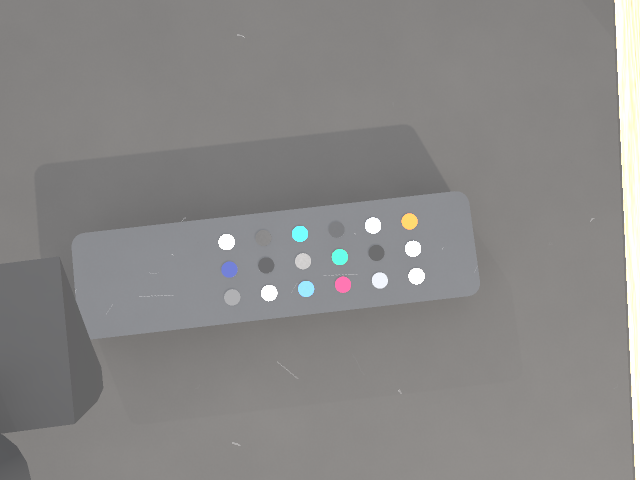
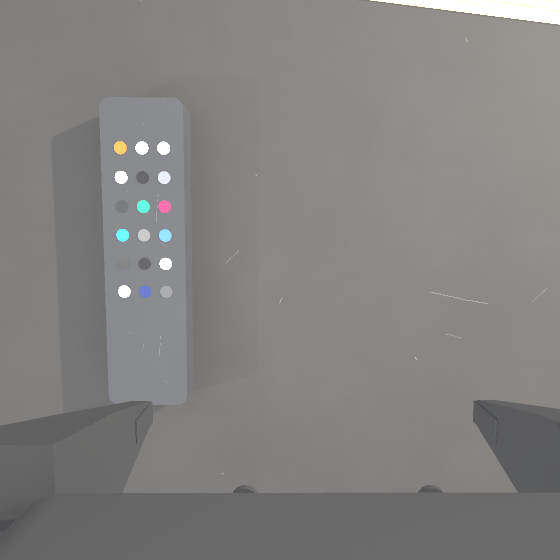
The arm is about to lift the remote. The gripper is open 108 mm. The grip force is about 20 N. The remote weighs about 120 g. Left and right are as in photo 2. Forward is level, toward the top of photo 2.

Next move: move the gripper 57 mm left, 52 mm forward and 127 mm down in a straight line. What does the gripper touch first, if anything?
The remote
